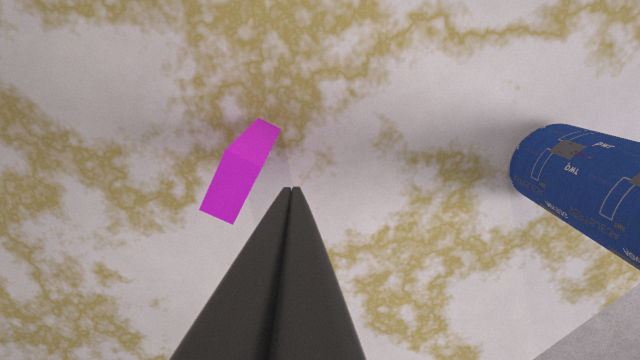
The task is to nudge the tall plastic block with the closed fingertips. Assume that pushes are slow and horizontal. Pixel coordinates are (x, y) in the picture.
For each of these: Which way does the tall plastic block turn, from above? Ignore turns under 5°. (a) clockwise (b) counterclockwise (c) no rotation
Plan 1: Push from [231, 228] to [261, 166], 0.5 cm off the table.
b
